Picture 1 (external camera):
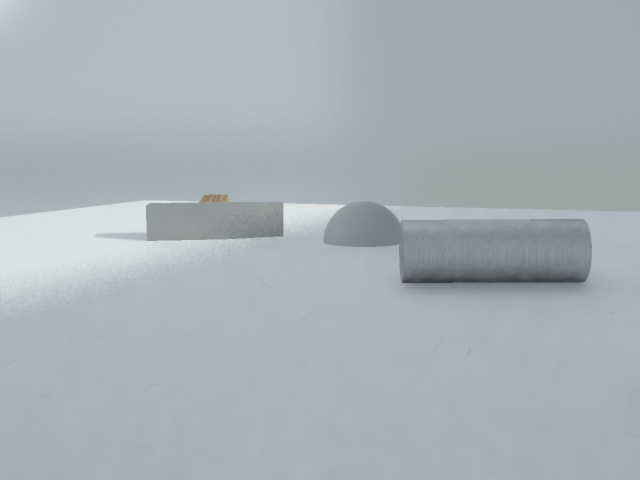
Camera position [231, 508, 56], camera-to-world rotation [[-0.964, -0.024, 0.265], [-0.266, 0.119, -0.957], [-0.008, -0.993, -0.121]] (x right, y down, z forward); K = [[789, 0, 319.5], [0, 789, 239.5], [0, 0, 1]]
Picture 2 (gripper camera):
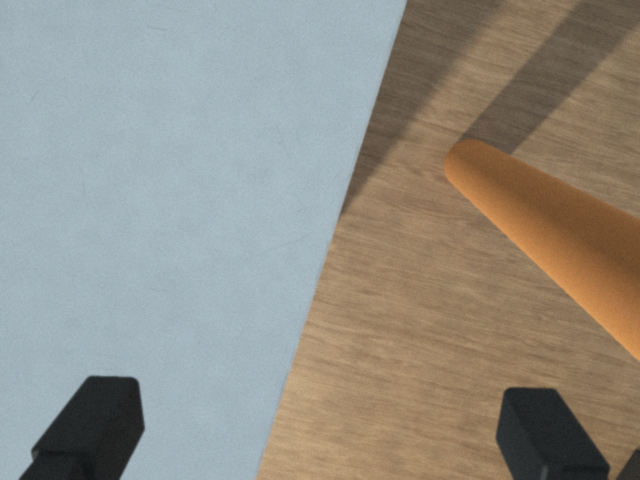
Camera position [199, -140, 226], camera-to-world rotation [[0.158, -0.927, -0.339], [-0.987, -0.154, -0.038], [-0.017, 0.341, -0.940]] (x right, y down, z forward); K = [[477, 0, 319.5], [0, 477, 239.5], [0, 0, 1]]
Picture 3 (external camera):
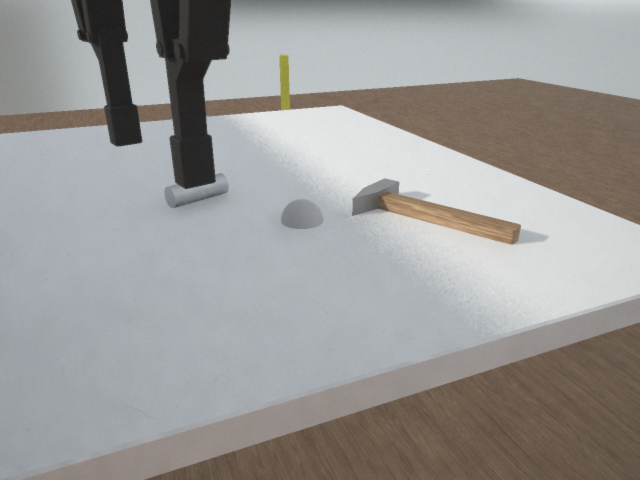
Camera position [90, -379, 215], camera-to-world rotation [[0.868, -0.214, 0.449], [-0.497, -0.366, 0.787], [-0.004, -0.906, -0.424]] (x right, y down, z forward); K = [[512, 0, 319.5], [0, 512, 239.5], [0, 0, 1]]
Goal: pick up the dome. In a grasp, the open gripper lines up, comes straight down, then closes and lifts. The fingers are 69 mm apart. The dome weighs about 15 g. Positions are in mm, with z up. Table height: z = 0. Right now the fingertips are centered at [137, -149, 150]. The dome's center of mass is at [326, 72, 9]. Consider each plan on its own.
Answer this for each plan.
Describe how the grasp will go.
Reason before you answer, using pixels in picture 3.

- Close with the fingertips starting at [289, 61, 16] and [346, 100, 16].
Open fingertips: [274, 217] and [306, 195]
Their height above the table: 16 mm
Way in: clear.
The fingers overlap it by 7 mm from their tips.
They meet a corner or a slope.
That's too steep for friction to hold.
Answer: It slips out of the fingers as they lift.

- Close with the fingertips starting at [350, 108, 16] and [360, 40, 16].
Open fingertips: [306, 192] and [345, 210]
Their height above the table: 16 mm
Way in: clear.
Between the pads: nothing. They close 8 mm to the side of it.
Answer: The fingers miss it, and close on air.
